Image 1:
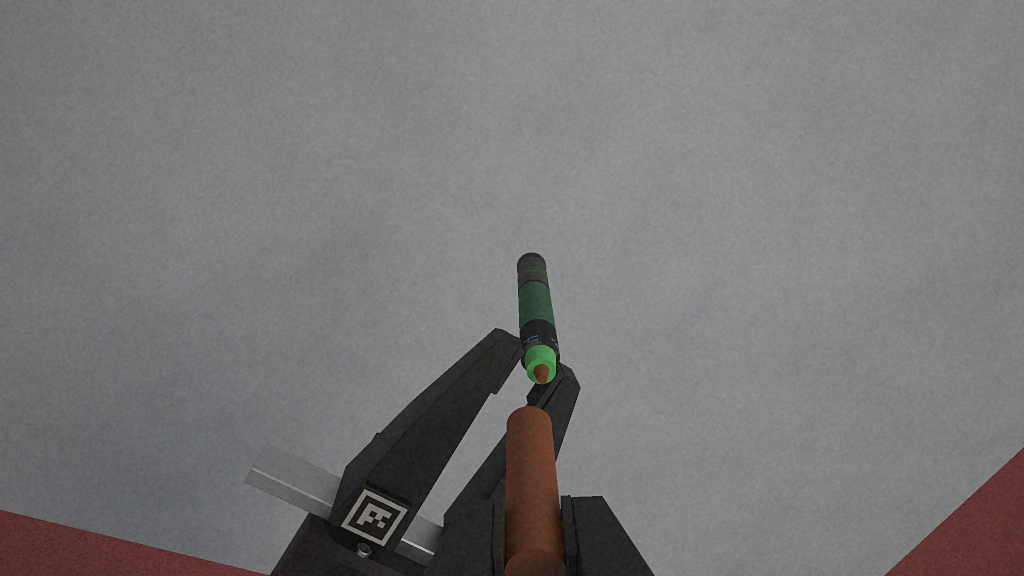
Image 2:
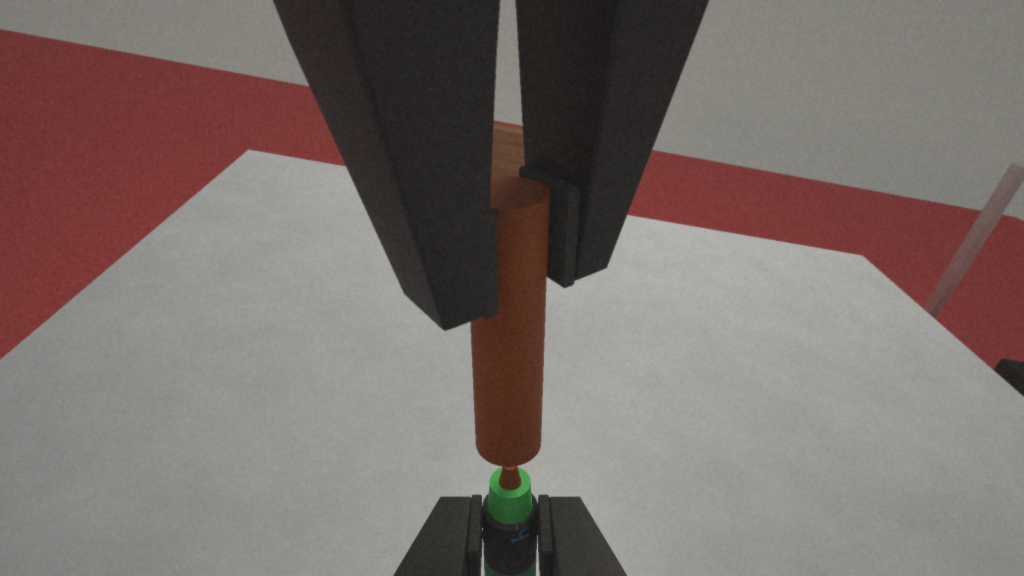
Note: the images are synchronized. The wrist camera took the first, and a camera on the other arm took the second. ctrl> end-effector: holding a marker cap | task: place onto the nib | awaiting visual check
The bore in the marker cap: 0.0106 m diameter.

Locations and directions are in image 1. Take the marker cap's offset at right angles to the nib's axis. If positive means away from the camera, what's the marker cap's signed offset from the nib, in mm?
+6 mm
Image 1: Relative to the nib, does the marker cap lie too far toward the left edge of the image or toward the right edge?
It lies too far toward the left edge.
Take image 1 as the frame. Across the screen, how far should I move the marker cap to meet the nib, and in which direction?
5 mm to the right
